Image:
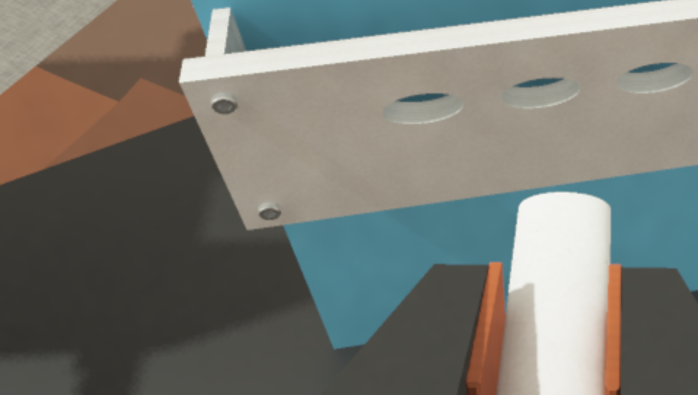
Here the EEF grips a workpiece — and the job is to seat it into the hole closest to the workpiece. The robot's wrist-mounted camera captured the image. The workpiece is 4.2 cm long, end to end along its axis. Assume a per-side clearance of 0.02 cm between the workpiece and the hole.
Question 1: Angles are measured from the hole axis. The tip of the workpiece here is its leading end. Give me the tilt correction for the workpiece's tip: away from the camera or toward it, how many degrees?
Toward the camera, 8°
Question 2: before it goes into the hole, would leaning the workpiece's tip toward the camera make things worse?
no
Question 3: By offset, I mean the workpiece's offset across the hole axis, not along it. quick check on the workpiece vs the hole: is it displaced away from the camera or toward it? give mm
toward the camera, 6.7 mm
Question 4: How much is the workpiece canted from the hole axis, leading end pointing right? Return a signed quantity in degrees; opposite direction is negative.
+11
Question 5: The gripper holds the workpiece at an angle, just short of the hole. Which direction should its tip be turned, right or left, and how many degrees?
Left, 11 degrees
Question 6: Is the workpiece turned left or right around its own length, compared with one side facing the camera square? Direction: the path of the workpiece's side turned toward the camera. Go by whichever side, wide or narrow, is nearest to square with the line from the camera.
left
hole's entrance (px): [541, 93]
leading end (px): [564, 209]
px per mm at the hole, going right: 5.7
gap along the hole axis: 29.7 mm
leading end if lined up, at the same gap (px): [567, 234]
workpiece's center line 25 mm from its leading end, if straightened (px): [594, 366]
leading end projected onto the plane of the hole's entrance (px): [537, 67]
